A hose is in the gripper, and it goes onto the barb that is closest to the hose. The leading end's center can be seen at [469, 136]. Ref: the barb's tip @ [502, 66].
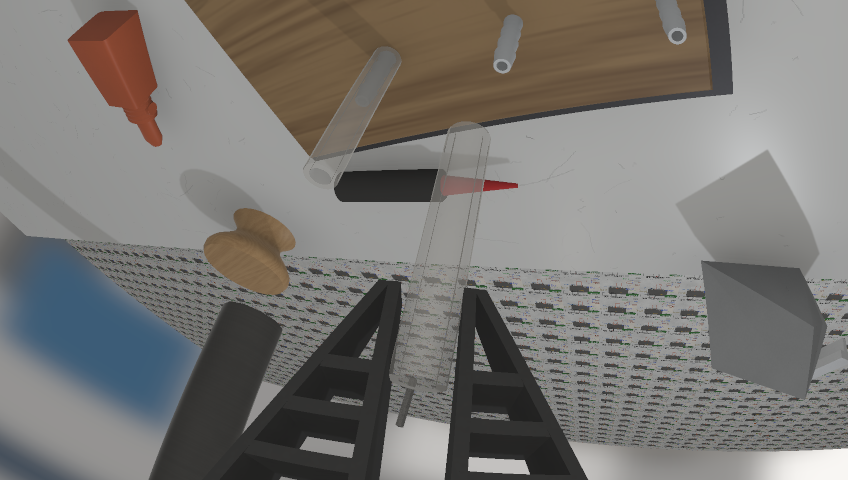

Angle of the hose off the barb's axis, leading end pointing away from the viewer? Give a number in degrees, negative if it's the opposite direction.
-1
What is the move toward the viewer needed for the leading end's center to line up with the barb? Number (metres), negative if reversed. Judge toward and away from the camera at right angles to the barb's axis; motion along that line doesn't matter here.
0.003
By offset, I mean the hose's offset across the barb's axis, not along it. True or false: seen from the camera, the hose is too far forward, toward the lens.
False
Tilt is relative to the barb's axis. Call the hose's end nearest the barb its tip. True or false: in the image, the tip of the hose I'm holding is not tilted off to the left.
False
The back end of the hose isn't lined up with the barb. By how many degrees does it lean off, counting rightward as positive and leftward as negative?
+4°
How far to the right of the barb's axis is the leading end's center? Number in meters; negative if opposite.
-0.002
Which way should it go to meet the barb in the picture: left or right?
Right
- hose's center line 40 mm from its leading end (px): [426, 338]
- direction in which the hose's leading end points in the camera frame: [0.20, -0.83, 0.52]
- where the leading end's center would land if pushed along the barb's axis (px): [487, 75]
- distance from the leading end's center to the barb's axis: 0.004 m
